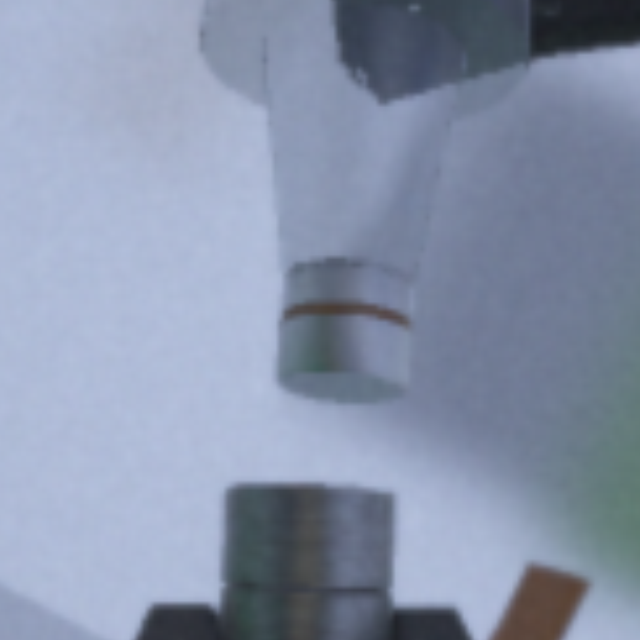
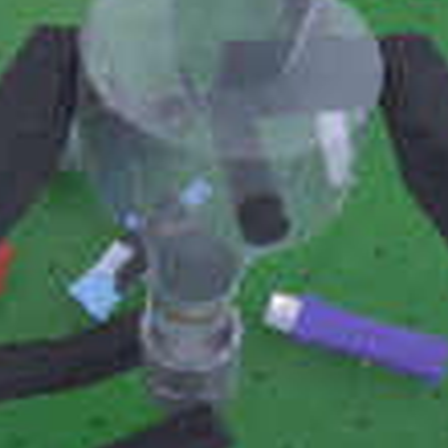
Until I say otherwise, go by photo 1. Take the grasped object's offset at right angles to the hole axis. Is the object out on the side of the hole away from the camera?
No
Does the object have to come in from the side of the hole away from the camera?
No
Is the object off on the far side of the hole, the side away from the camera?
No
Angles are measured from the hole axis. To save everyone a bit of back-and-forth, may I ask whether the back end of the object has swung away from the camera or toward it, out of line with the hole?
Away
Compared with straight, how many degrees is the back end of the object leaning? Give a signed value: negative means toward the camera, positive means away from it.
+5°
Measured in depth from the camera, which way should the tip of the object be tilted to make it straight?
Away from the camera
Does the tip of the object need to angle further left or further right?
Further right
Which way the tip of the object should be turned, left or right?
It should be turned to the right.
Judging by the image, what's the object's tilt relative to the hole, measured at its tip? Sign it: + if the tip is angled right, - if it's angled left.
-2°
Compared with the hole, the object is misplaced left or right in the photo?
Right
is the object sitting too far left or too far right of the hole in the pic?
too far right
